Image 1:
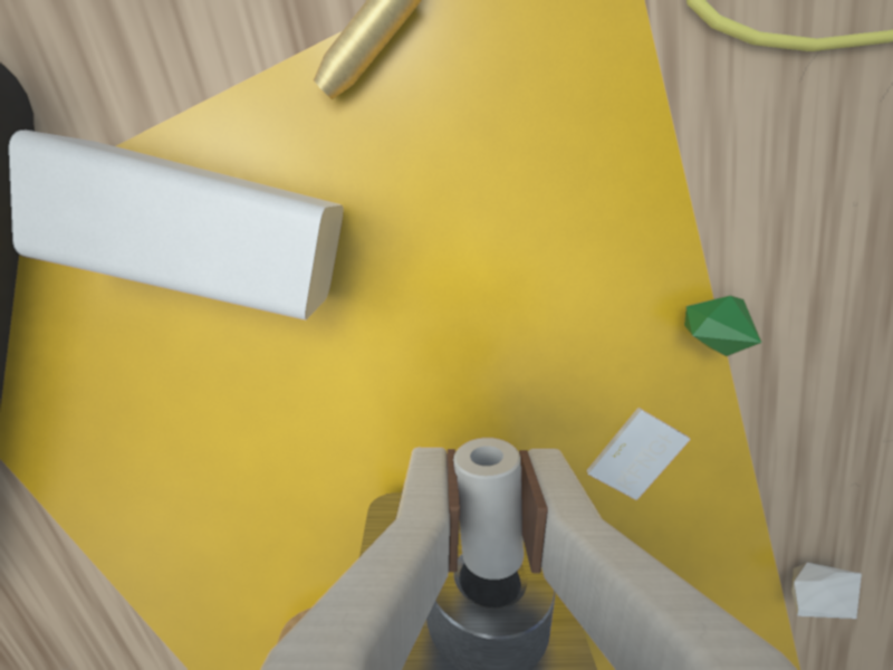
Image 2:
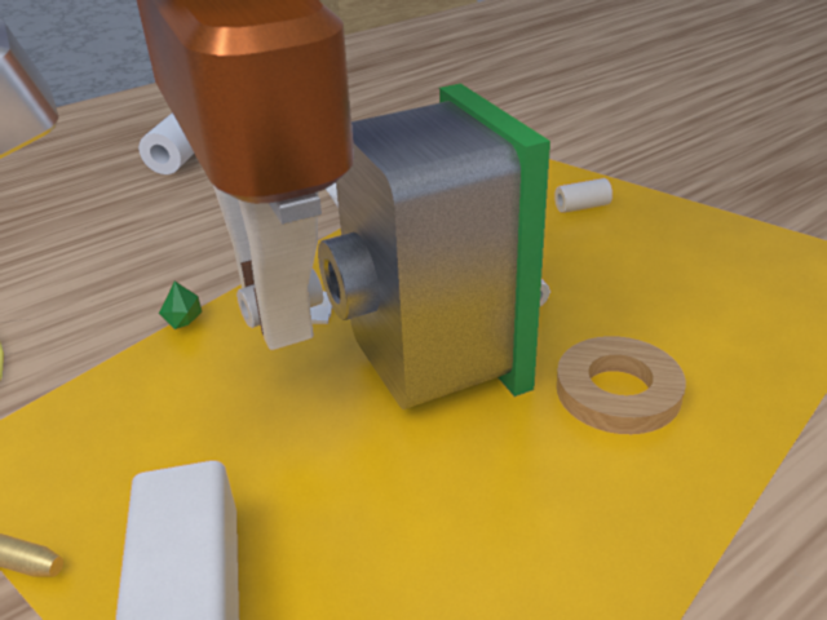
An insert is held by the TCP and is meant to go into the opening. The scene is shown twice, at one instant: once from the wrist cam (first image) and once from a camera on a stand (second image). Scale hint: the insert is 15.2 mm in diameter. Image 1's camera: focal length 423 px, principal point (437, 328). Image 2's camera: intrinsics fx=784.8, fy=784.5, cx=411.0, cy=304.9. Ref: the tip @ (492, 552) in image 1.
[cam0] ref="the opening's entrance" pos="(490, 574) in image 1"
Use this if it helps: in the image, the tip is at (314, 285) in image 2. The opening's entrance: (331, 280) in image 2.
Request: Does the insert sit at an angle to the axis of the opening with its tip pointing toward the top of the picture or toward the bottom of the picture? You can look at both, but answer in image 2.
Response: Up
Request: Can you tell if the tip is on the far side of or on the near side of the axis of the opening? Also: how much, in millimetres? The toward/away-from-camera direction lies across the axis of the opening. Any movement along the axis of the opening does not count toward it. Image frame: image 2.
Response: 0.3 mm to the far side
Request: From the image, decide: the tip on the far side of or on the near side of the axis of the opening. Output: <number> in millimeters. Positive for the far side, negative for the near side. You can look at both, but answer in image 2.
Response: 0.3
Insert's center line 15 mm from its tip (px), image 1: (489, 504)
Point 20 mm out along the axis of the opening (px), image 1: (494, 510)
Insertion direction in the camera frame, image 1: [-0.02, 0.95, 0.30]
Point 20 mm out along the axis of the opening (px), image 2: (282, 294)
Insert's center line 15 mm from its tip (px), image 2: (279, 297)
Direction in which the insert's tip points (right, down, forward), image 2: [0.86, -0.31, 0.40]
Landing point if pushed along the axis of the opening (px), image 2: (331, 280)
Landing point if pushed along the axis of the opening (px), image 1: (491, 574)
